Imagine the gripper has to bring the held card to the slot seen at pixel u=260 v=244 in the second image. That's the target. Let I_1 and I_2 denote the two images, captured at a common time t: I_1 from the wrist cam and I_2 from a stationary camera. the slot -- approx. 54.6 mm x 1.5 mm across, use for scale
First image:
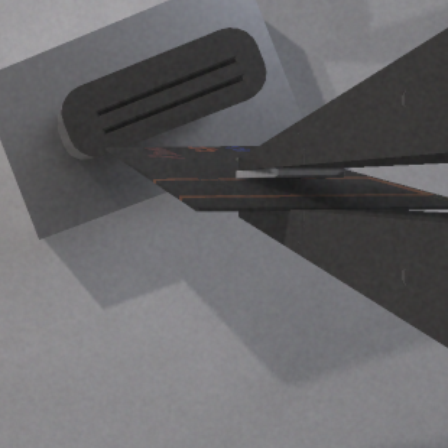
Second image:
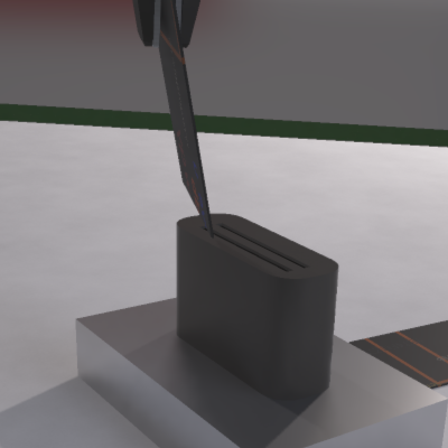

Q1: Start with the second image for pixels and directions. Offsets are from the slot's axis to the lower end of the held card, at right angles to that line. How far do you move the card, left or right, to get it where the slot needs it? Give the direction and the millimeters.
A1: 23 mm right
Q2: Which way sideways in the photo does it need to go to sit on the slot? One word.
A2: right
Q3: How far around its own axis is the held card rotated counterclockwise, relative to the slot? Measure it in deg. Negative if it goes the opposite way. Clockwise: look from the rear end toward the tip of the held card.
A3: -21
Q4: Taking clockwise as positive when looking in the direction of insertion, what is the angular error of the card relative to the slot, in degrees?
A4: 21°
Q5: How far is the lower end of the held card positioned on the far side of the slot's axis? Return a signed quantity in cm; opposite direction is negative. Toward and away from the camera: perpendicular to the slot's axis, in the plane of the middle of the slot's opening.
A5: -0.7
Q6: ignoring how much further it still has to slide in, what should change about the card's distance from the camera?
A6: make it farther
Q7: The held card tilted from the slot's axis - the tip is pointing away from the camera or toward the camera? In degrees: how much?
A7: Away, 7°
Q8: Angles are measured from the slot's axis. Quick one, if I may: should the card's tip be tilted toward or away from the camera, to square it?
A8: Toward
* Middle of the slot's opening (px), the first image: (166, 87)
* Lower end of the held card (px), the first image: (181, 147)
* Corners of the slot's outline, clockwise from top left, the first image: (100, 111), (233, 58), (234, 62), (101, 115)
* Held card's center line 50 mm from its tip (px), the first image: (249, 174)
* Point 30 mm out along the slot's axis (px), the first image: (189, 72)
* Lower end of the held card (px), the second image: (197, 208)
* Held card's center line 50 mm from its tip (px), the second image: (172, 66)
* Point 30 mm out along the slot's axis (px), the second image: (263, 163)
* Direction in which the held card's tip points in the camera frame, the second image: [0.11, 0.85, 0.52]
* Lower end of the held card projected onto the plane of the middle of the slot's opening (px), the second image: (196, 248)
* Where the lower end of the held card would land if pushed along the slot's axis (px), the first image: (171, 149)
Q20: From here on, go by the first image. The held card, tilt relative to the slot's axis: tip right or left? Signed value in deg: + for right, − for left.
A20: -5
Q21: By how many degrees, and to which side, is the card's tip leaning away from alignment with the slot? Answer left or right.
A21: 5 degrees, left
